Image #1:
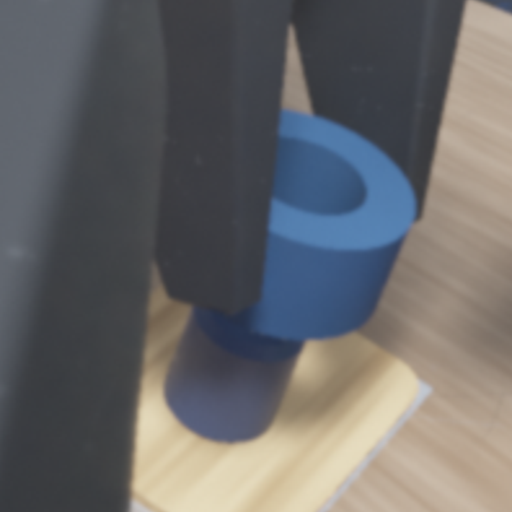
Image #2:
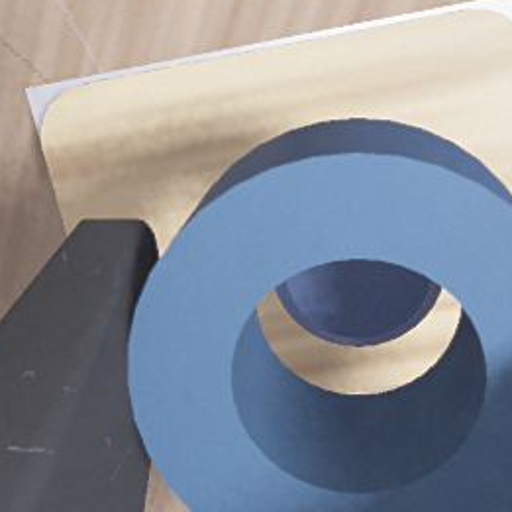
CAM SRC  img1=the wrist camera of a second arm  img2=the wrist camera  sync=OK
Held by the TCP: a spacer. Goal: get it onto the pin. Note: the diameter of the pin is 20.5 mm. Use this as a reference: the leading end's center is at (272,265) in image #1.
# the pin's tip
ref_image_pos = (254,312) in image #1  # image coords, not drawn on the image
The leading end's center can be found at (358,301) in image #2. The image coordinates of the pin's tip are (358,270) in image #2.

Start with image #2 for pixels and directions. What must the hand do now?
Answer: It's lined up and straight, so guide it straight on.
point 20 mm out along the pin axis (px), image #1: (290,218)
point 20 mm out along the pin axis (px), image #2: (358,337)
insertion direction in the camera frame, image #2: [0.00, -0.26, 0.96]
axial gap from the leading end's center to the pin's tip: 10.2 mm
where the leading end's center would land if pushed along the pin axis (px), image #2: (358,270)
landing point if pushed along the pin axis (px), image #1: (253,312)
